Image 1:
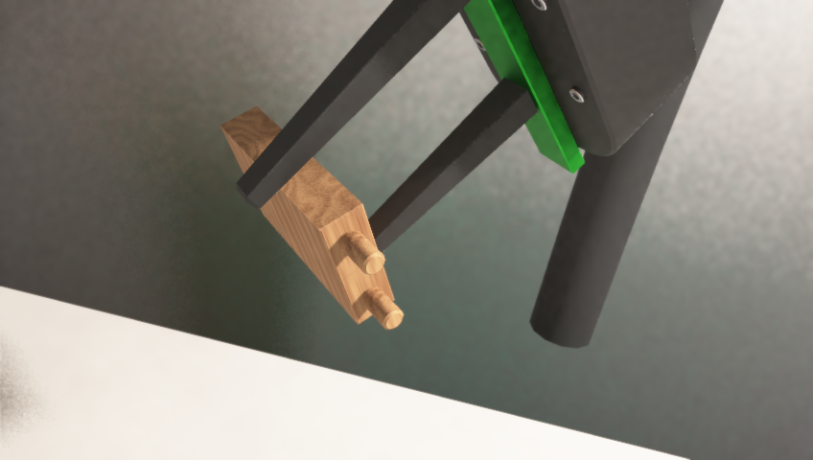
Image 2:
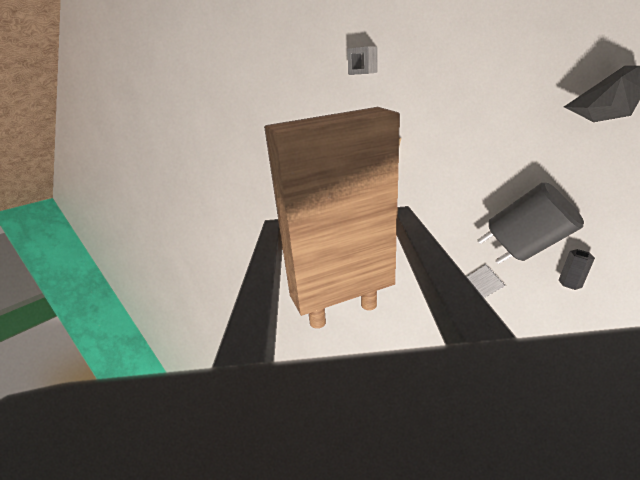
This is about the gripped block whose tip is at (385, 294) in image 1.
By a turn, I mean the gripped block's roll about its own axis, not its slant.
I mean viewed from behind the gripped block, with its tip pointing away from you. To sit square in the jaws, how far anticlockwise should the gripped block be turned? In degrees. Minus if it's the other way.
-19.7
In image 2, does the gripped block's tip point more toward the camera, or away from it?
Away
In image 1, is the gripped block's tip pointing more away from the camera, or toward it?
Toward
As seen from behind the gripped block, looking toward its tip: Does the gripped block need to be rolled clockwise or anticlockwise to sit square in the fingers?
Clockwise
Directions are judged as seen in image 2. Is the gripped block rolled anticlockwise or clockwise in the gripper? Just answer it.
Anticlockwise
